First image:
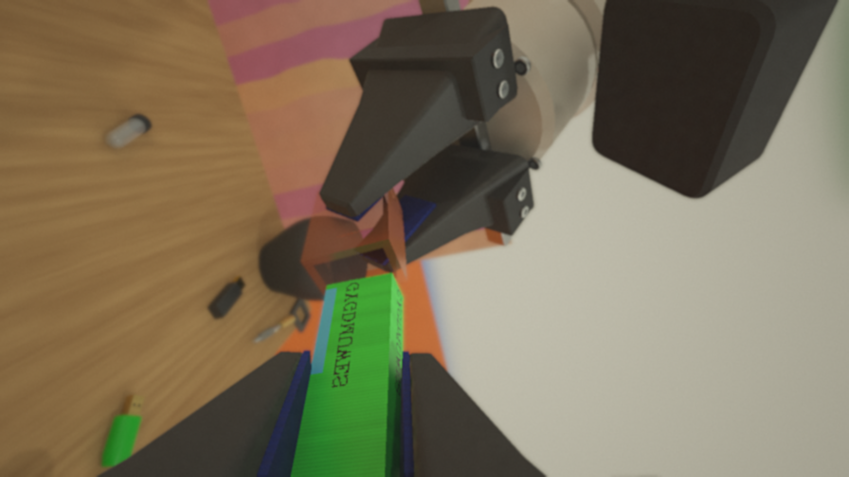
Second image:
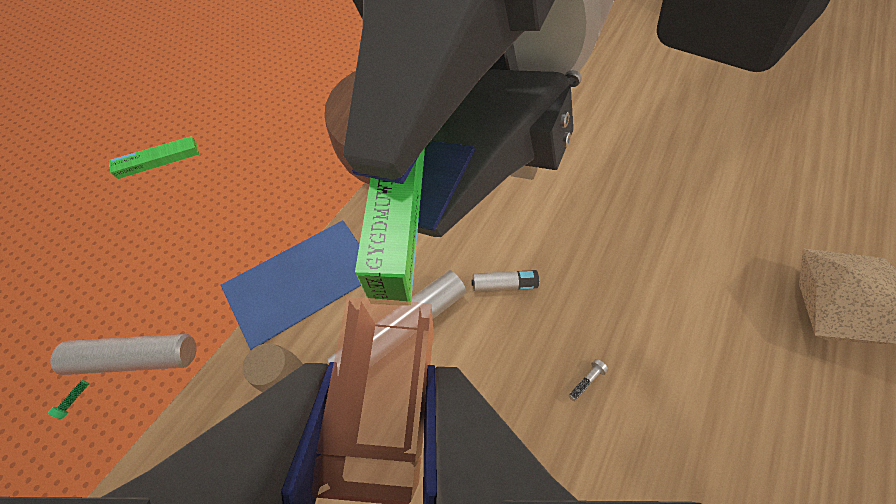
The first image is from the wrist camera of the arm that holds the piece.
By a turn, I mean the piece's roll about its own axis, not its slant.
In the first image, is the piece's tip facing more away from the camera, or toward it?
Away
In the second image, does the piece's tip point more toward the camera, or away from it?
Toward
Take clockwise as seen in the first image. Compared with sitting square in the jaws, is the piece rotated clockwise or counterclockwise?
Counterclockwise
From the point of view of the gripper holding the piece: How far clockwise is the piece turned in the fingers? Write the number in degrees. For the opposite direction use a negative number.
-18.7
